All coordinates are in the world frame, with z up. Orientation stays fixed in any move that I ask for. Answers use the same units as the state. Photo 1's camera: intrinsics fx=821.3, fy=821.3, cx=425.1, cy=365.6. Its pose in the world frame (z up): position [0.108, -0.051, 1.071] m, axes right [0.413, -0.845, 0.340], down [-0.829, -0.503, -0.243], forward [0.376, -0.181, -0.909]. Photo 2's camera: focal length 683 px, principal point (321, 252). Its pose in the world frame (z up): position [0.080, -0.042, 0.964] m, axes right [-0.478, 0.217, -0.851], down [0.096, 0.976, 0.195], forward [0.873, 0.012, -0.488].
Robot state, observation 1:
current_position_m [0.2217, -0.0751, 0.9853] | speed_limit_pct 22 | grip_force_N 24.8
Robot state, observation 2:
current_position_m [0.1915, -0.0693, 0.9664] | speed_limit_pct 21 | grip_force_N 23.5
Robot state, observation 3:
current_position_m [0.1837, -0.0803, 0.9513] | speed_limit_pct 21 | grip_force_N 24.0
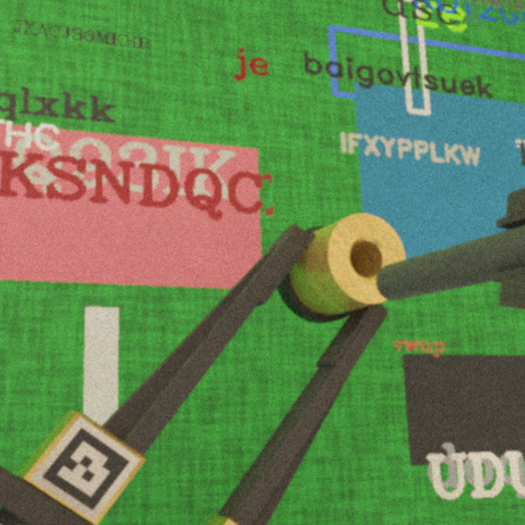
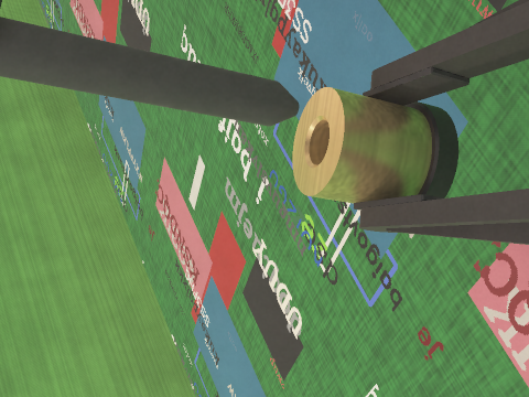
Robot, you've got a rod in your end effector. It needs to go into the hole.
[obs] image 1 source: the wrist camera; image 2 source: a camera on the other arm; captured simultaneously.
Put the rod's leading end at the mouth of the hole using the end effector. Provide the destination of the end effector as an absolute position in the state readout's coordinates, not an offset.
[0.1912, -0.0750, 0.9438]
